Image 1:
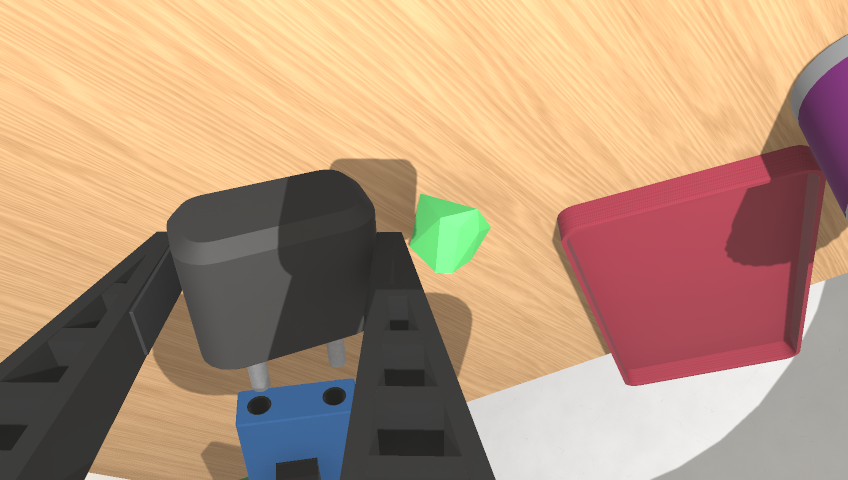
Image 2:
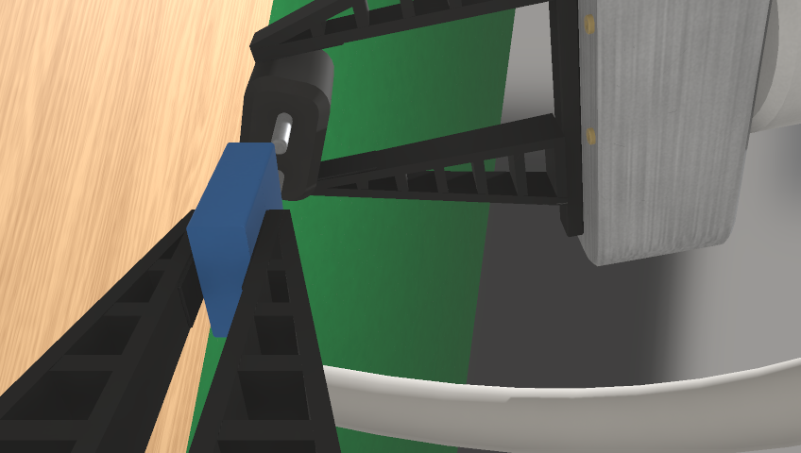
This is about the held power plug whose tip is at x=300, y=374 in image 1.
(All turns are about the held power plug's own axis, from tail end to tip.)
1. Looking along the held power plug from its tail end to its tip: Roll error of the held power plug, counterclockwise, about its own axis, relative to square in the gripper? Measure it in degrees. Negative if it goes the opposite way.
+25

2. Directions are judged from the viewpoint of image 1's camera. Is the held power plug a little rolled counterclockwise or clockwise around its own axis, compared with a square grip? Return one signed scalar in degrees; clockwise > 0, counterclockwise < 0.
-25
